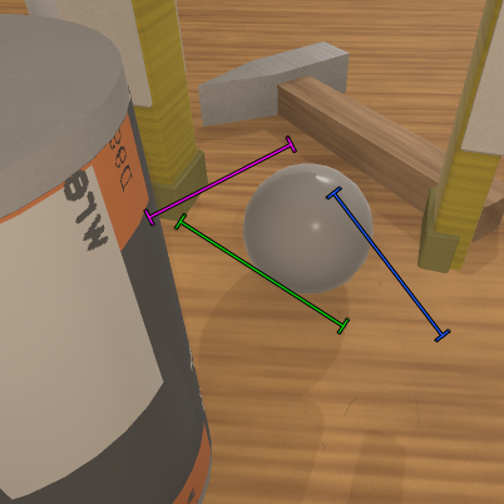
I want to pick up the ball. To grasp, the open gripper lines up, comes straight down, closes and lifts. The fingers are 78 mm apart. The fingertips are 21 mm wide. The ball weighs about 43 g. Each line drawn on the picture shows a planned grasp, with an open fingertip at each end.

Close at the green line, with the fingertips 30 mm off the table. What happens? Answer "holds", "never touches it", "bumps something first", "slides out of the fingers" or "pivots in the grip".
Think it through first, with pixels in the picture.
Open fingertips: [180, 221] and [343, 326]
Way in: clear.
The fingers overlap it by 7 mm from their tips.
They meet a corner or a slope.
That's too steep for friction to hold.
Answer: slides out of the fingers
